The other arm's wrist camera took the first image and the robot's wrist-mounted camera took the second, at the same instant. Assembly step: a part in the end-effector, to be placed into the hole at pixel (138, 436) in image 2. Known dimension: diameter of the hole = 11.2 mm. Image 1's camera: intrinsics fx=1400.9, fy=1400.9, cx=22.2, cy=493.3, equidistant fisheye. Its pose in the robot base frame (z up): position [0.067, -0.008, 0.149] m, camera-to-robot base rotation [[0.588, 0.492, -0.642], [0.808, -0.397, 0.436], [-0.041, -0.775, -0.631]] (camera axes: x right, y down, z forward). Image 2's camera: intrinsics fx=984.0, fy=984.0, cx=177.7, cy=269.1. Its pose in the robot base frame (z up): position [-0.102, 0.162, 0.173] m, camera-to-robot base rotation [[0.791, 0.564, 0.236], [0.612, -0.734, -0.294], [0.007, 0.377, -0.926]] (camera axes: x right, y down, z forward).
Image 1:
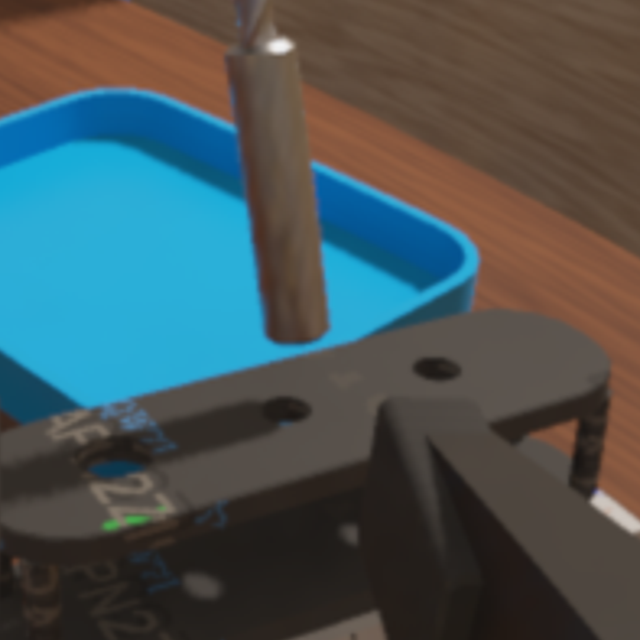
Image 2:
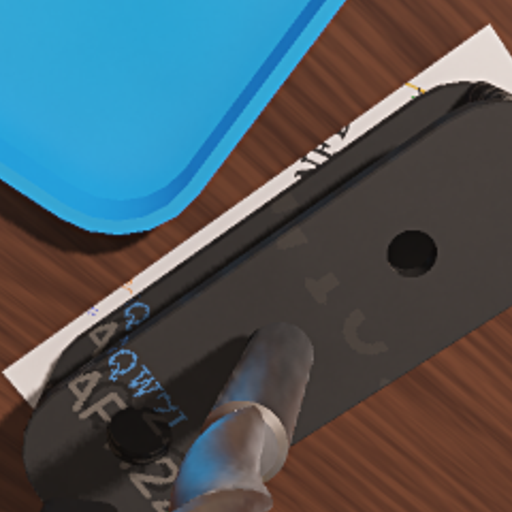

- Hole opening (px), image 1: (114, 455)
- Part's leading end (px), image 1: (297, 337)
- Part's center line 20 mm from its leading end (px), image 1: (280, 202)
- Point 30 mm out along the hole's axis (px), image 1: (103, 257)
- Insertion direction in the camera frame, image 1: [0.08, 0.83, 0.55]
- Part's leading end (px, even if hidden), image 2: (281, 352)
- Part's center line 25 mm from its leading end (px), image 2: (261, 400)
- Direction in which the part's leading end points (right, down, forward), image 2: [0.20, -0.16, 0.97]
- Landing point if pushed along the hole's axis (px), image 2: (278, 328)
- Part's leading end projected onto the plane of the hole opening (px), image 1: (296, 398)
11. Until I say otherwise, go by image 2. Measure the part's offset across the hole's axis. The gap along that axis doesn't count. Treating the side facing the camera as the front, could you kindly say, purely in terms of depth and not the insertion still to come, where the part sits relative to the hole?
In front of it
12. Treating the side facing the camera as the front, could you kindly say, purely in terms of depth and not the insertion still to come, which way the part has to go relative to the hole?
Toward the back
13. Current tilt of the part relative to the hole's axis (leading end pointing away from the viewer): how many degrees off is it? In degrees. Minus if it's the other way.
7.1
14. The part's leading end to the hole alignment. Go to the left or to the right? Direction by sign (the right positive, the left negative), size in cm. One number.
-2.16
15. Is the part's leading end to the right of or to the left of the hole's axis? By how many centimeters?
Right, 2.16 cm
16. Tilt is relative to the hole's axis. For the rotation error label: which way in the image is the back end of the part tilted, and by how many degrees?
Left, 8.7°
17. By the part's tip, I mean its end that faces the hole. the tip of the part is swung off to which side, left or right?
right
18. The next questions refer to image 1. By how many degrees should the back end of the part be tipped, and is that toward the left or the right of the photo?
6.8°, toward the right.
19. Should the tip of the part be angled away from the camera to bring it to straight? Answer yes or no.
yes
